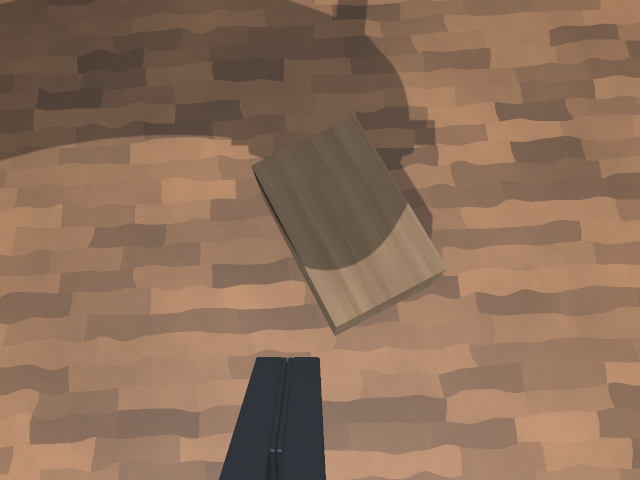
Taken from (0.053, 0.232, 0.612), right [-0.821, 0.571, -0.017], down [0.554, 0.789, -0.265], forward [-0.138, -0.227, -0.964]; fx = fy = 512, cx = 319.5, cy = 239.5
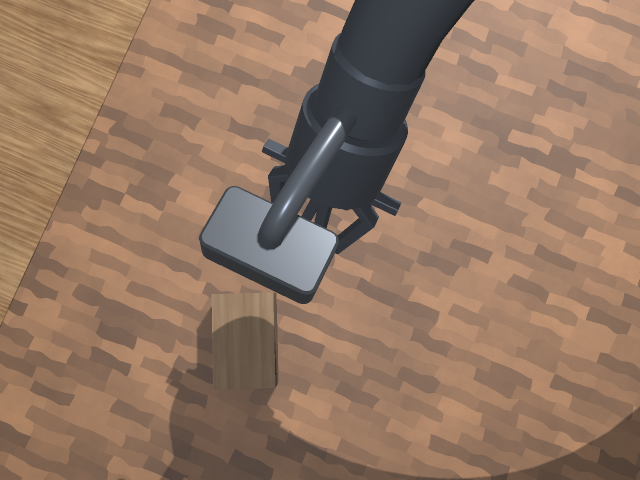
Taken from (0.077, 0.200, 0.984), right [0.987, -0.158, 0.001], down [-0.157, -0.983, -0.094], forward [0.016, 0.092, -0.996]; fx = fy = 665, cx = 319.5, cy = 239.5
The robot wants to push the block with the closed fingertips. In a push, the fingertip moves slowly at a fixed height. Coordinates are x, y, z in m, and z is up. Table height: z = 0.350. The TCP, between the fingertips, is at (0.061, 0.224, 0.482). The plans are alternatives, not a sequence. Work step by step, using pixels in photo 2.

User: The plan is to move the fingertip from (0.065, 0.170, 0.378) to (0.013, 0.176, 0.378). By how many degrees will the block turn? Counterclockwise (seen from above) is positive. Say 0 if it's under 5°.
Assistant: Center of mass: (246, 339)
Path: (311, 338) to (253, 339)
The line of the push goes through the center of mass.
That leaves almost no lever to turn it.
Answer: 0

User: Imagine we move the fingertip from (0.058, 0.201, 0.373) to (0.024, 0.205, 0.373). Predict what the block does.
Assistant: Center of mass: (246, 339)
Path: (298, 305) to (261, 306)
Looking along the push, its line passes 0.029 m right of the center of mass.
Pushing on the right turns it counterclockwise.
Answer: It slides, and turns counterclockwise by about 20° (seen from above).

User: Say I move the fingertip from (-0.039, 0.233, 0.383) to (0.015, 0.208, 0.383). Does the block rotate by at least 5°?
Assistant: Center of mass: (246, 339)
Path: (186, 286) to (249, 305)
Looking along the push, its line passes 0.031 m left of the center of mass.
Pushing on the left turns it clockwise.
Answer: Yes.

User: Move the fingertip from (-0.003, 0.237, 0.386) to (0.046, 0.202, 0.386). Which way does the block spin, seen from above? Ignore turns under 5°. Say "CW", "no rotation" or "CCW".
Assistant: Center of mass: (246, 339)
Path: (224, 276) to (284, 305)
Looking along the push, its line passes 0.043 m left of the center of mass.
Pushing on the left turns it clockwise.
Answer: CW

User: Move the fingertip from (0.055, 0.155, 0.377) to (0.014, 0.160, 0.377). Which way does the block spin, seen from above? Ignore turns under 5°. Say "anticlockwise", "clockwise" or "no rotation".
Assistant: Center of mass: (246, 339)
Path: (302, 355) to (256, 358)
Looking along the push, its line passes 0.017 m left of the center of mass.
Pushing on the left turns it clockwise.
Answer: clockwise

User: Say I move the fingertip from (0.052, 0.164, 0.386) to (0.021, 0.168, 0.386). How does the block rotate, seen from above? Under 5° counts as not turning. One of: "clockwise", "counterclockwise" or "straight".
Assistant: Center of mass: (246, 339)
Path: (297, 346) to (262, 348)
Looking along the push, its line passes 0.007 m left of the center of mass.
Pushing on the left turns it clockwise.
Answer: clockwise
